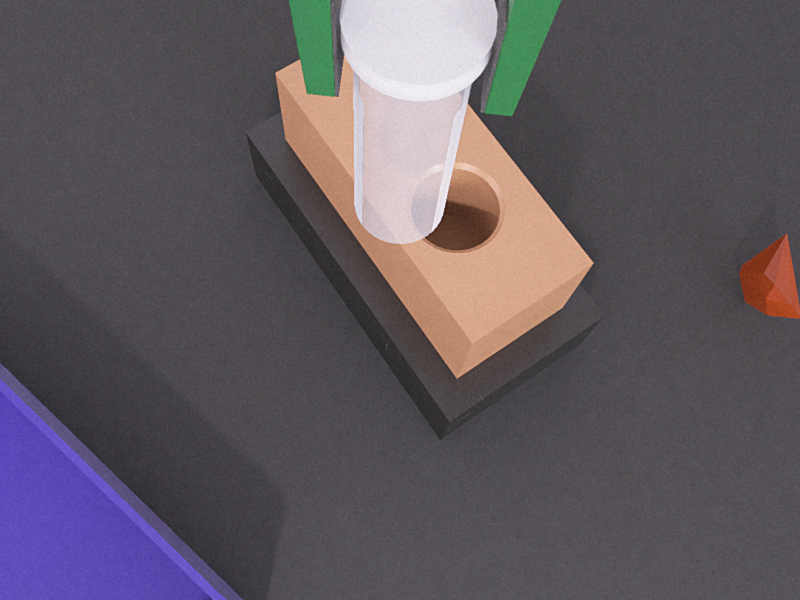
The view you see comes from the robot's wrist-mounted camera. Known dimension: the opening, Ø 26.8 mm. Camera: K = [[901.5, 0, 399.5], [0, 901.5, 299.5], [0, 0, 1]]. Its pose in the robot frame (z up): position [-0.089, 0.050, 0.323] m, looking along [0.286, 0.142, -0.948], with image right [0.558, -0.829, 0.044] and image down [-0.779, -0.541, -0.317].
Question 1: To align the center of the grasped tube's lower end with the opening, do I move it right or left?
Right
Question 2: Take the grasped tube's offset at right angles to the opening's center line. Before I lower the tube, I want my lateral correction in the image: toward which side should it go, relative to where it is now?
The right.
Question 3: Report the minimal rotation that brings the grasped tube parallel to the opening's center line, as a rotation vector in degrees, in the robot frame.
[0, 0, 0]
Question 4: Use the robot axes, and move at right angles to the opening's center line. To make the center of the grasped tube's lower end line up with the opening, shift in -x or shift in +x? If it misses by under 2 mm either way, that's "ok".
+x
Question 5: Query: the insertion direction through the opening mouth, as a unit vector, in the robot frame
[0.00, 0.00, -1.00]
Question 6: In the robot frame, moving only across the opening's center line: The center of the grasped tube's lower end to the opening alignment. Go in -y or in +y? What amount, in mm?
7.9 mm -y
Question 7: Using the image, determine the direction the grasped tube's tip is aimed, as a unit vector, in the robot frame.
[0.00, 0.00, -1.00]
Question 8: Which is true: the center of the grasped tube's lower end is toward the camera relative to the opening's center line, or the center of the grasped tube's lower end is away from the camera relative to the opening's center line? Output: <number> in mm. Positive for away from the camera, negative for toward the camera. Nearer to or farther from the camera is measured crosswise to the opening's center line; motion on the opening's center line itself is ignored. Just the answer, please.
-15.9
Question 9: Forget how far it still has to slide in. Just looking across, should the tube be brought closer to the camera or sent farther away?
farther away
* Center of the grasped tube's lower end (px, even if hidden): x=399, y=203
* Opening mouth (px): x=456, y=206
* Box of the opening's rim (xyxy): [411, 166, 500, 248]
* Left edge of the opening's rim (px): x=412, y=199
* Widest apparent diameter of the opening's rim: 90 px
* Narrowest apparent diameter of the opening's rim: 81 px
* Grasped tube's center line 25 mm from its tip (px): x=403, y=159
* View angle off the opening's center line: 25 deg
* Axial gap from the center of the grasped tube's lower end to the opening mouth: 29.8 mm
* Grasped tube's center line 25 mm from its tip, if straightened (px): x=403, y=159
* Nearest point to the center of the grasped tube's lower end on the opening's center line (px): x=467, y=160
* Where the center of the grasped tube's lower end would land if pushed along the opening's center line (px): x=394, y=246
